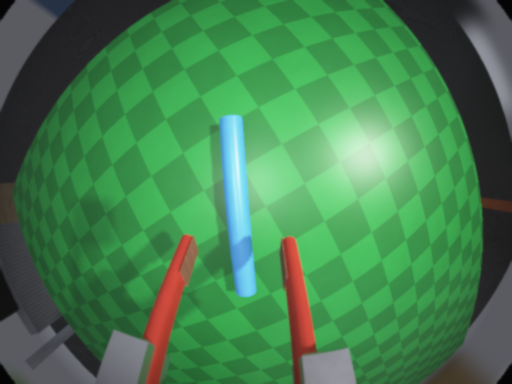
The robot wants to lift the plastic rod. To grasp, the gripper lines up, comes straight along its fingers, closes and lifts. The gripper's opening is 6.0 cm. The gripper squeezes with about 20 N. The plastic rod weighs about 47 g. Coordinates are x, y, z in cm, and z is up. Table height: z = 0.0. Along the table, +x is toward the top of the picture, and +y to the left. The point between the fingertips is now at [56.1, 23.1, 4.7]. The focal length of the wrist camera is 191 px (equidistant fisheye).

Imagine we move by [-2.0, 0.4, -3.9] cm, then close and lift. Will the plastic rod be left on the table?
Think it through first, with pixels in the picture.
Open fingertips: [206, 249] and [270, 251]
Their height above the table: 0.8 cm
Way in: clear.
The fingers overlap it by 1.7 cm from their tips.
Width at the pads: 2.0 cm
Once gripped, the pads press on it head-on.
Weight: about 47 g
Center of mass: [237, 210]
The pads can hold that.
Answer: No

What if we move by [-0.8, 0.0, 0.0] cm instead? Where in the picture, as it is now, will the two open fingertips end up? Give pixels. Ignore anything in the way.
[197, 253] and [279, 255]

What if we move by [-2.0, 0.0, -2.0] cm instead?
[205, 257] and [276, 259]

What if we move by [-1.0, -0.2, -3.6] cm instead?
[211, 240] and [277, 242]

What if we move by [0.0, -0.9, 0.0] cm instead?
[208, 244] and [293, 245]

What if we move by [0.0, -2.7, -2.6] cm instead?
[236, 234] and [307, 233]

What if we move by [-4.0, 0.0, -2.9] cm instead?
[209, 272] and [275, 274]

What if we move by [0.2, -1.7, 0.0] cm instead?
[218, 242] and [303, 242]

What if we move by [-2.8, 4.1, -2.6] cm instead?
[166, 259] and [229, 264]
